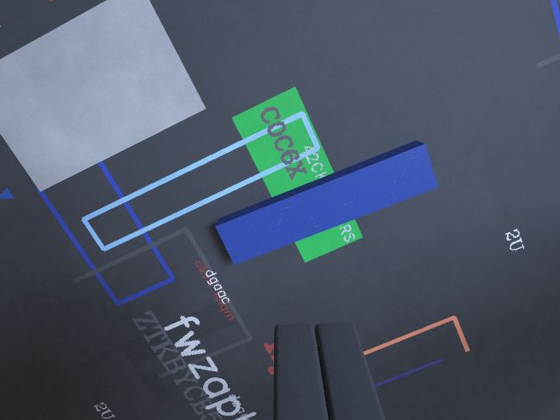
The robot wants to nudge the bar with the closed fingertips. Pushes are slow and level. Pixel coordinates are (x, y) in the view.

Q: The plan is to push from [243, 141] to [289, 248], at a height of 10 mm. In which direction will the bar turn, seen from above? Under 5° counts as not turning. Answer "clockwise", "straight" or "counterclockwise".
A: counterclockwise
